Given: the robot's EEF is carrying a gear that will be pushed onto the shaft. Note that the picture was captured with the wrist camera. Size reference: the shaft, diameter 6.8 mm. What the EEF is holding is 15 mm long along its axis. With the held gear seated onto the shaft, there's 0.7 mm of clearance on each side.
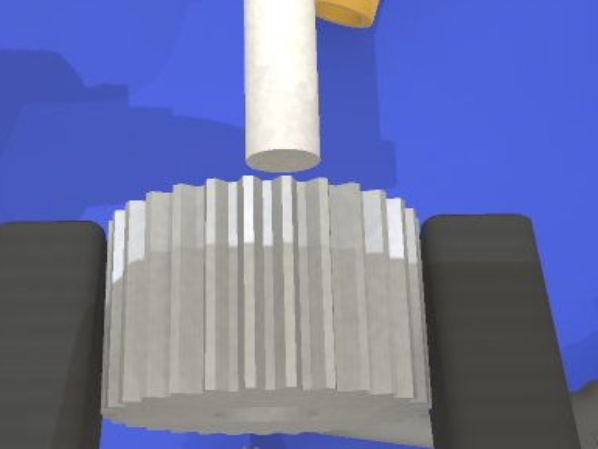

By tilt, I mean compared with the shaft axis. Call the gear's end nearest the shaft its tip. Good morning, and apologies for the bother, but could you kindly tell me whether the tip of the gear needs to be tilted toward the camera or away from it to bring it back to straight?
Toward

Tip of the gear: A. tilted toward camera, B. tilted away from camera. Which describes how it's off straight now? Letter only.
B

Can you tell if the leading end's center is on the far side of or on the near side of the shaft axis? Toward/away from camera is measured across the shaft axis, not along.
Near side

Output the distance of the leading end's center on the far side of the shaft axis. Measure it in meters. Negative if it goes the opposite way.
-0.0060

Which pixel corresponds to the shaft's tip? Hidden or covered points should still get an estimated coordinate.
(283, 161)

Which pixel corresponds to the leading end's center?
(263, 228)

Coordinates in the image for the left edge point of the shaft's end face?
(245, 161)

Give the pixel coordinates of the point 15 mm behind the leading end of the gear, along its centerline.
(266, 412)

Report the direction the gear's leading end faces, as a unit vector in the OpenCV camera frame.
[-0.02, -0.92, 0.38]

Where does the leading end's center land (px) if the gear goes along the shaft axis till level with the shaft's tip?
(262, 139)

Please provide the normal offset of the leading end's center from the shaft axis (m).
0.0063 m
